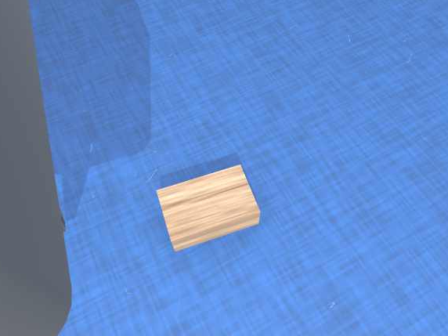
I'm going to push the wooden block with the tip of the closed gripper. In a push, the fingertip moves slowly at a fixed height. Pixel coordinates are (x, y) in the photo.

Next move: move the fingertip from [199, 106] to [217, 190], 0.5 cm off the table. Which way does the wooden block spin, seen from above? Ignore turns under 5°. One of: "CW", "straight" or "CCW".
CW
